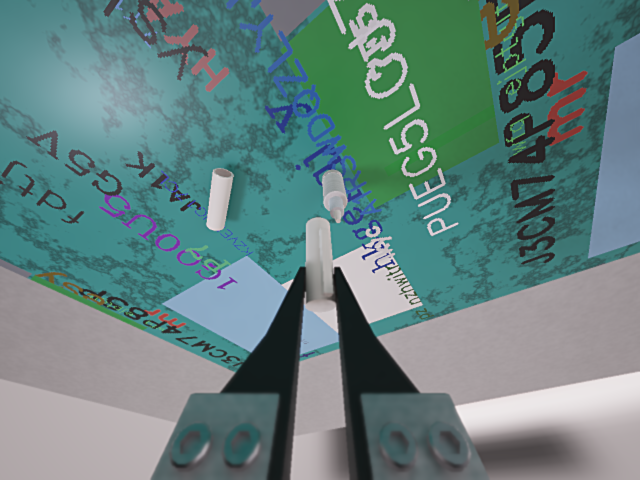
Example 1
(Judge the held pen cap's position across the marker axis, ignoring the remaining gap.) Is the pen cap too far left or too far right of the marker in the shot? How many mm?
Left, 10 mm
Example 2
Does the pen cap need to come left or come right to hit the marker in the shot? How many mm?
Right, 10 mm
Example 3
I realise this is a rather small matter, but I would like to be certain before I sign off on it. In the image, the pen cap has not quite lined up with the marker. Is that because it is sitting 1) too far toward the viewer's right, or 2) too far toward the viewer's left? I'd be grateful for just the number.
2
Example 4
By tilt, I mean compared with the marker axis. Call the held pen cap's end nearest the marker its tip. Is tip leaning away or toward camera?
toward
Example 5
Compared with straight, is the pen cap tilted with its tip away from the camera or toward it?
It's tilted with its tip toward the camera.
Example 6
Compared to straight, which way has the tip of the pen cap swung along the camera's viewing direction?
Toward the camera
